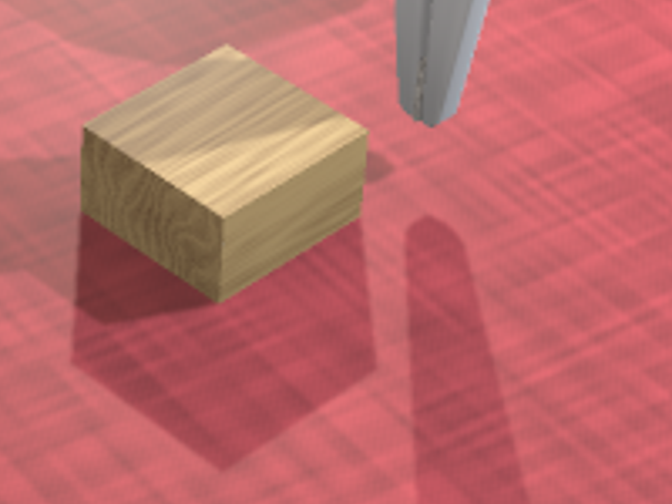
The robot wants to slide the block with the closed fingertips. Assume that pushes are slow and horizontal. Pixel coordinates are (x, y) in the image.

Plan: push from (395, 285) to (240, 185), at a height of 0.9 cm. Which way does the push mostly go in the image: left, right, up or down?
left

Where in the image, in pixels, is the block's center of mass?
(222, 171)

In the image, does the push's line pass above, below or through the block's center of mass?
Through it

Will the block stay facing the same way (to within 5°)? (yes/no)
yes
